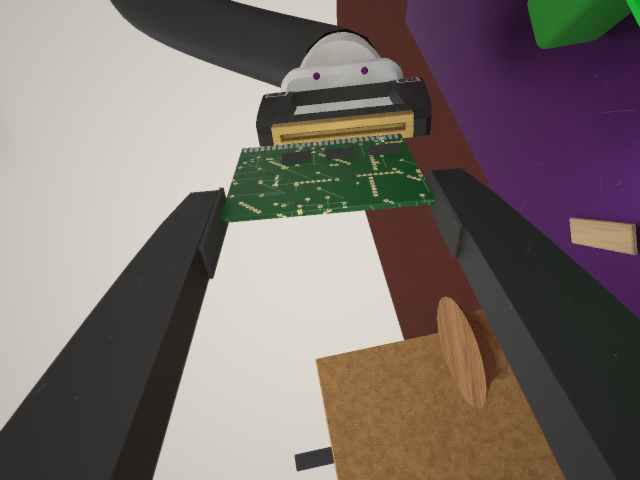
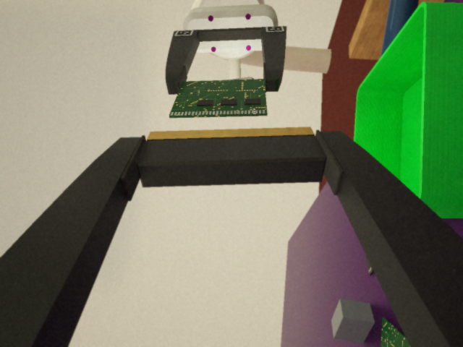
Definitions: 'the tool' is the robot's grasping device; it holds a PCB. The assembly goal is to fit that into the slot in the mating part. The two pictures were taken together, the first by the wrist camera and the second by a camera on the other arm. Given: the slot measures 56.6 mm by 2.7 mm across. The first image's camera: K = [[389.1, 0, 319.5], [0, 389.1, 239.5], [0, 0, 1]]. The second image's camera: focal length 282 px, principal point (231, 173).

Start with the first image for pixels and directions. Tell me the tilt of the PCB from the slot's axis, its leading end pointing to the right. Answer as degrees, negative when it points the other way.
-4

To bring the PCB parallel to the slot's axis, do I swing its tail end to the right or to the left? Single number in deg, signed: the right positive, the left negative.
-4

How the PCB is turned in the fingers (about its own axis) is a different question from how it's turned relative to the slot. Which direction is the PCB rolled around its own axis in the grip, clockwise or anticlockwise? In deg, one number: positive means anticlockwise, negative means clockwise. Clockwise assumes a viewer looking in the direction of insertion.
0

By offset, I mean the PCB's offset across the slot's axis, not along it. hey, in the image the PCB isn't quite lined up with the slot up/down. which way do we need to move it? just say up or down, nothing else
down

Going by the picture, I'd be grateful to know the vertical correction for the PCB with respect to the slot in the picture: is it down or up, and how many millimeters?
Down, 8.0 mm

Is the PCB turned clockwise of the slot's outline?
Yes.

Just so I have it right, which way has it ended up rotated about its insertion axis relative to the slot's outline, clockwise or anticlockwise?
Clockwise

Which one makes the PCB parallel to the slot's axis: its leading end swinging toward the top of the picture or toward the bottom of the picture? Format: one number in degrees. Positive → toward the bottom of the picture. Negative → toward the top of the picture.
+6

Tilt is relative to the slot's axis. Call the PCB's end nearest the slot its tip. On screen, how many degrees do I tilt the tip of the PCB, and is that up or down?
6°, down

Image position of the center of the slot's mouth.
(342, 132)

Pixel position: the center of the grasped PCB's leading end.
(321, 142)

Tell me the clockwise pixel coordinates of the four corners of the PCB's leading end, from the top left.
(244, 147), (398, 133), (398, 137), (245, 152)

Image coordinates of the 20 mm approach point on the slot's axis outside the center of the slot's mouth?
(342, 145)

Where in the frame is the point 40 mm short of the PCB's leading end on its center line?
(326, 201)

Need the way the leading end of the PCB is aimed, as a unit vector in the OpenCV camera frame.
[-0.03, -0.60, 0.80]

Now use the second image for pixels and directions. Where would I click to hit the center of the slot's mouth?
(230, 140)

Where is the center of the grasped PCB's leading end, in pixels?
(217, 116)

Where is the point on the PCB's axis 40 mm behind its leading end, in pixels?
(222, 84)

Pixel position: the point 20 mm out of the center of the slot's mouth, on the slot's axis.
(230, 119)

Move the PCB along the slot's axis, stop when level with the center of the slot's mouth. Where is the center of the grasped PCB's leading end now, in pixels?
(215, 158)

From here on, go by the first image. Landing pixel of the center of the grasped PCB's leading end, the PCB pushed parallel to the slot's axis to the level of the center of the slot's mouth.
(325, 114)
